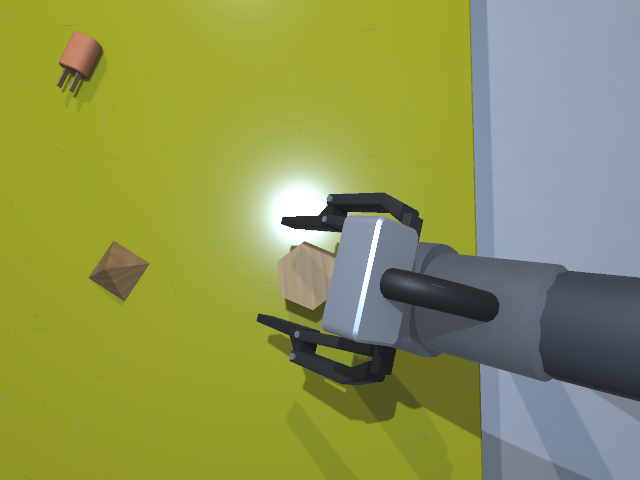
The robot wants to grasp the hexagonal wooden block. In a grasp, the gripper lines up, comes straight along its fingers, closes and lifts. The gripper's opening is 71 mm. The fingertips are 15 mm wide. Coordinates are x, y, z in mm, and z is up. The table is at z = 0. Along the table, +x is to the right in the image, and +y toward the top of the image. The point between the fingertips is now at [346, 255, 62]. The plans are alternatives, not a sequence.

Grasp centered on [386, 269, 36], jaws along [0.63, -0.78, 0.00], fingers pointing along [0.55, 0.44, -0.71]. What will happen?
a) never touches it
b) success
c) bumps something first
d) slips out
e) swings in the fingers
b

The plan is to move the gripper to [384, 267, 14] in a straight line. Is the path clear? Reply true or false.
false

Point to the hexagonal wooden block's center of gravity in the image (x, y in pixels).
[309, 276]

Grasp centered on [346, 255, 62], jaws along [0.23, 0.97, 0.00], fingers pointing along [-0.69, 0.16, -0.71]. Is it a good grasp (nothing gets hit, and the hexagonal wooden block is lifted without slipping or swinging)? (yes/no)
no

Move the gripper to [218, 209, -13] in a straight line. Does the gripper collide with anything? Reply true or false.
true

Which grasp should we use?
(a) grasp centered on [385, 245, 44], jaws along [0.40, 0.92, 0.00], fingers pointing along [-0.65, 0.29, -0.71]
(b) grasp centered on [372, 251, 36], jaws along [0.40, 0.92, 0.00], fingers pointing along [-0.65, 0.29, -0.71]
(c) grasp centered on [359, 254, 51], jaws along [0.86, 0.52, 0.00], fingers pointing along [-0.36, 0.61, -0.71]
(b)

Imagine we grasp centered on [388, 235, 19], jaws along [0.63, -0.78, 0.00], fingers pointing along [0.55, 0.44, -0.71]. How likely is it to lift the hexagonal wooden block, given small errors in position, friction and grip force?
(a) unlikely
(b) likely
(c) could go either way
a

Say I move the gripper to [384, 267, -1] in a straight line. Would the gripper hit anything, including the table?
Yes.

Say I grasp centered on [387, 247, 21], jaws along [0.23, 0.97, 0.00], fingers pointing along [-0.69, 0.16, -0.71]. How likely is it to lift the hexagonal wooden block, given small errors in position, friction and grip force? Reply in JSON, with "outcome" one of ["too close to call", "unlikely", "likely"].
{"outcome": "too close to call"}

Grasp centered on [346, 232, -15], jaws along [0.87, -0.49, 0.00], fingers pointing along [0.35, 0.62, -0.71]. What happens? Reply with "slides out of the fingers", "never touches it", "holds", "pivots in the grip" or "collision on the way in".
collision on the way in
